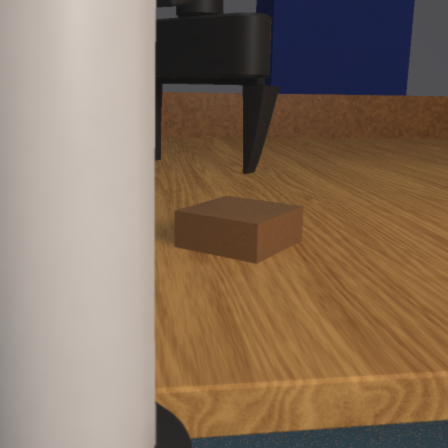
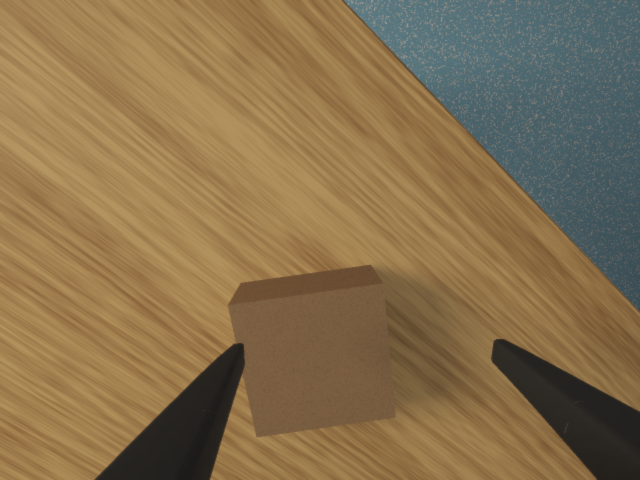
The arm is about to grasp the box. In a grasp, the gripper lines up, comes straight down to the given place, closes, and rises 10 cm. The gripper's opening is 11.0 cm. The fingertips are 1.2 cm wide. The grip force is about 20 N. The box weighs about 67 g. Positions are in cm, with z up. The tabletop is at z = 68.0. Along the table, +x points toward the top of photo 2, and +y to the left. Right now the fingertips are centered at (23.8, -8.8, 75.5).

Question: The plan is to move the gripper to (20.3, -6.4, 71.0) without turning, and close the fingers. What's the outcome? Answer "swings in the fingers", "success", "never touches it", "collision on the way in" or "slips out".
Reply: success

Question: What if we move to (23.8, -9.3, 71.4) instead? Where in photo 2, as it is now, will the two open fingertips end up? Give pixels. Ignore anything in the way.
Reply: (267, 311) and (459, 309)

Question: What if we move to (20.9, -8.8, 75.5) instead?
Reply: (247, 411) and (484, 405)

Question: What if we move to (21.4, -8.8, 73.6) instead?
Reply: (254, 375) and (465, 371)

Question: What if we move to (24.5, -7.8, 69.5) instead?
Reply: (247, 288) and (424, 286)

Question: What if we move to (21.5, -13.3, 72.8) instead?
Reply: (339, 362) and (538, 358)

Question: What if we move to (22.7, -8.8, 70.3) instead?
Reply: (262, 321) and (442, 319)

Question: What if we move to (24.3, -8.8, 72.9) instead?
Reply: (254, 316) and (464, 314)
